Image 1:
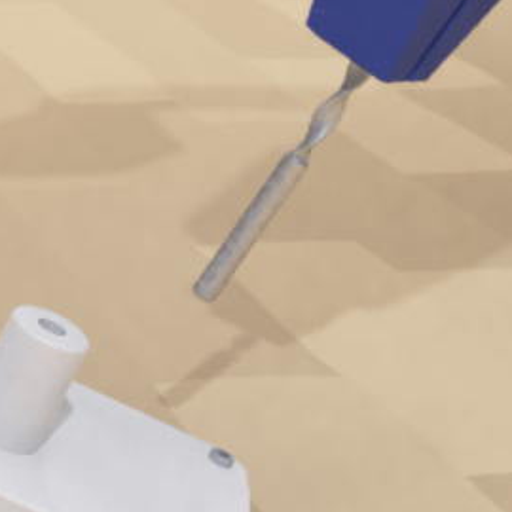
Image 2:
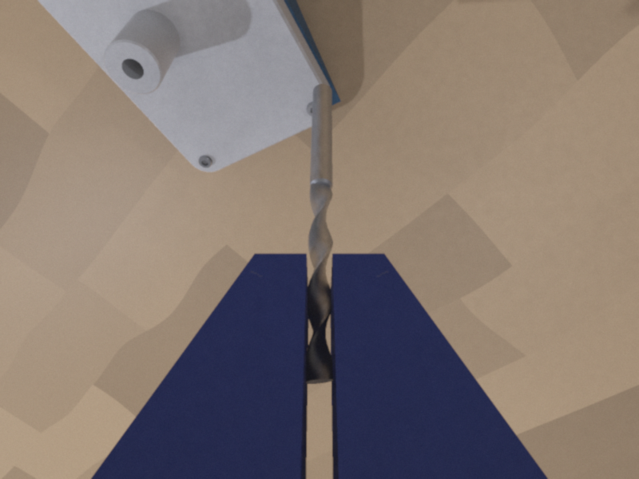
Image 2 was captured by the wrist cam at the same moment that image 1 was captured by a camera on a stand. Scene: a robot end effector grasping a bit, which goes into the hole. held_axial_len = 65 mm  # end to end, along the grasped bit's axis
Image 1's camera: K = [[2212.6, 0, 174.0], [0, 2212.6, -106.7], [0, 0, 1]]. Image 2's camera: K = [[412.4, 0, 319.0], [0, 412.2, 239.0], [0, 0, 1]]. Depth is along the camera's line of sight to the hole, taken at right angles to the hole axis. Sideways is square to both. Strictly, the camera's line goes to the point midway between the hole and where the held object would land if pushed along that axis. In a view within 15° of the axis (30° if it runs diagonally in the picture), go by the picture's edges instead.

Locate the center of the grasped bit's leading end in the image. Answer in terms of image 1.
[202, 295]
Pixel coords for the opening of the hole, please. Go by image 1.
[52, 327]
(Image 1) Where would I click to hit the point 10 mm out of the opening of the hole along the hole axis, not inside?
[80, 269]
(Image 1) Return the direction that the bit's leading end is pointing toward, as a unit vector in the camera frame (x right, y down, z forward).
[-0.54, 0.81, 0.22]
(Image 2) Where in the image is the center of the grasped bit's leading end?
[322, 90]
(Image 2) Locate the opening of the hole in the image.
[132, 69]
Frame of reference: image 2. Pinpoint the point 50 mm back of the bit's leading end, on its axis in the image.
[319, 287]
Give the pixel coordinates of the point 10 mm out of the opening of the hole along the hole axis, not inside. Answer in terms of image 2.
[118, 91]
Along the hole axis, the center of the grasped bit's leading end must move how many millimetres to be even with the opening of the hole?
2.9 mm
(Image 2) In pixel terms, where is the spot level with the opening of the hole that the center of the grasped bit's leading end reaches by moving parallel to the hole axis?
[322, 84]
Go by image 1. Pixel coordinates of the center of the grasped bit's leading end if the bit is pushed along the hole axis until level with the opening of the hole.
[195, 310]
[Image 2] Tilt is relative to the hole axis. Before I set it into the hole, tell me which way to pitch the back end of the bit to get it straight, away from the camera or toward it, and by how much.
Toward the camera by 8°
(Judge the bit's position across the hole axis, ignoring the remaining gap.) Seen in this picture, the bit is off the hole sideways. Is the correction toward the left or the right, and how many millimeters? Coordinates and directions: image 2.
Toward the left, 40.2 mm
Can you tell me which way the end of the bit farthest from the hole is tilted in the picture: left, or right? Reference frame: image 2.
Right
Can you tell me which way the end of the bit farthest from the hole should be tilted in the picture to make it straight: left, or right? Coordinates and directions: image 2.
Left
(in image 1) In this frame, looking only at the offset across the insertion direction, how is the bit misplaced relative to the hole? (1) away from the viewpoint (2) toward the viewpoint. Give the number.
1
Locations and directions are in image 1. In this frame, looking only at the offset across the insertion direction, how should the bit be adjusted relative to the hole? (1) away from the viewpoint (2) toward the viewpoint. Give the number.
2
